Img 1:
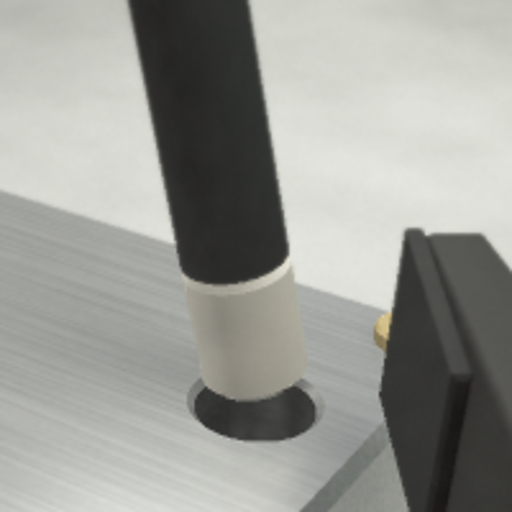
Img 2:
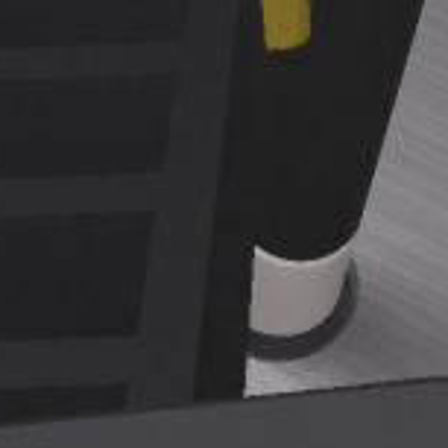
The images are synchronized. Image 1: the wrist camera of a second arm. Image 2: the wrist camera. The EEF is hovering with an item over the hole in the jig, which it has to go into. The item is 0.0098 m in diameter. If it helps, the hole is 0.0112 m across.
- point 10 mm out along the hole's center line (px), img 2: [270, 225]
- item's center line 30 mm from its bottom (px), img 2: [329, 71]
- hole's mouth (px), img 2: [281, 288]
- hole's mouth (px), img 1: [255, 402]
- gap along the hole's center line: 2.3 mm
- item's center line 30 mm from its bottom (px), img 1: [201, 76]
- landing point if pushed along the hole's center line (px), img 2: [280, 297]
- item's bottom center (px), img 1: [256, 376]
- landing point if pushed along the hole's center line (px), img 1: [255, 397]
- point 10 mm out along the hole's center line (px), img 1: [260, 308]
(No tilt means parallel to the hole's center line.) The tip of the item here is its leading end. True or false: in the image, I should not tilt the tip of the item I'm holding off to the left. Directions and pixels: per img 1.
False
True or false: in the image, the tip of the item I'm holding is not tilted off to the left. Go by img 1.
True
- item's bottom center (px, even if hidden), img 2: [278, 283]
